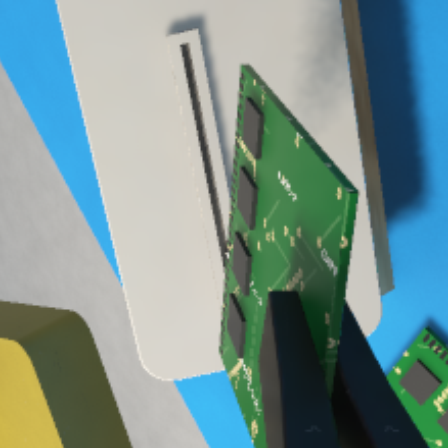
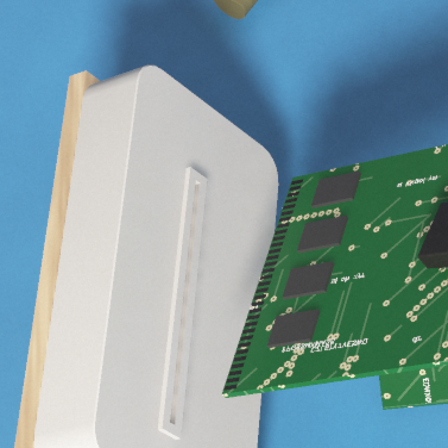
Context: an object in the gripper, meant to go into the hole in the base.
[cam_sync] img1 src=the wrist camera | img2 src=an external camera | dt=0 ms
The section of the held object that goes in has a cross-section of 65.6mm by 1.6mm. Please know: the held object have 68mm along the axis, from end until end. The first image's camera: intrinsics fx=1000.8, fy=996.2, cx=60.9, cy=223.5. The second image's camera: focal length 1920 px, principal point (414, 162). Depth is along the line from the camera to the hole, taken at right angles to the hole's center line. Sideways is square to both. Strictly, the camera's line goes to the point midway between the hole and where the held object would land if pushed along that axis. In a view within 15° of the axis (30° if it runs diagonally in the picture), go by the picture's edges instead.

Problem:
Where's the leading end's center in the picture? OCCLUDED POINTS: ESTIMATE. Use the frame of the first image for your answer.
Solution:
(232, 216)
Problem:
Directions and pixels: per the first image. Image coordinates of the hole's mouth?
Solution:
(211, 182)
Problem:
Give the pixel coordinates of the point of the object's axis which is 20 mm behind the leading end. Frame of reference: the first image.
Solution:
(254, 257)
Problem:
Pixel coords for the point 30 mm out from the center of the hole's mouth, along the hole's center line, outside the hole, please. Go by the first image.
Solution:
(234, 228)
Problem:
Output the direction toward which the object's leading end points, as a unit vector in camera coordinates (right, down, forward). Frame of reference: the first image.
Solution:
[-0.05, -0.40, 0.91]
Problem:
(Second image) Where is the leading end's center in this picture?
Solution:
(259, 283)
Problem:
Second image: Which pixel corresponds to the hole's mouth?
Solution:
(185, 298)
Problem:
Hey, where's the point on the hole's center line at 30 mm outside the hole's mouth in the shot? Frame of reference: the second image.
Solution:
(285, 271)
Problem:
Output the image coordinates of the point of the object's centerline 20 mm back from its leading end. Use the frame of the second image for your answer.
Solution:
(328, 270)
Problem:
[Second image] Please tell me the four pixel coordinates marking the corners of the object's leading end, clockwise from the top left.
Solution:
(290, 181), (294, 185), (226, 393), (222, 390)
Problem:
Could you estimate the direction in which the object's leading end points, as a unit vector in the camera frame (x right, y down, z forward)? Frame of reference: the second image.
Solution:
[-0.85, 0.18, 0.50]
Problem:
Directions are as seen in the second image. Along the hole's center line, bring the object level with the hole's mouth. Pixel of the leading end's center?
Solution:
(188, 302)
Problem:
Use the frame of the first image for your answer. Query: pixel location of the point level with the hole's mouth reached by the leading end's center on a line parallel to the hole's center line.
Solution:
(216, 184)
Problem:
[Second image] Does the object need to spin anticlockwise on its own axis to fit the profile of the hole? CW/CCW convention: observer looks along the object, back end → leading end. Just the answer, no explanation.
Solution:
yes
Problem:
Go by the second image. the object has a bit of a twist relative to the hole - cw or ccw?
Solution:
cw
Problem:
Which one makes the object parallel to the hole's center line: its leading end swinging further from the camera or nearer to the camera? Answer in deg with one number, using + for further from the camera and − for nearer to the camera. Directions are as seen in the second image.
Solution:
-1
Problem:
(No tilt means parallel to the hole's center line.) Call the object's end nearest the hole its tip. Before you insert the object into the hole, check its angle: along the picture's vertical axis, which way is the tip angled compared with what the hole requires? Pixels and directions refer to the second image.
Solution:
Up
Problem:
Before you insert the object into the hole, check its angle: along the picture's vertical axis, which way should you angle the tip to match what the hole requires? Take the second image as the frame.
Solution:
Down
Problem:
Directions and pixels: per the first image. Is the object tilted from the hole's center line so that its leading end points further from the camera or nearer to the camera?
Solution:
nearer
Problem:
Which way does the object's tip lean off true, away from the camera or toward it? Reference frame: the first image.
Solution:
Toward
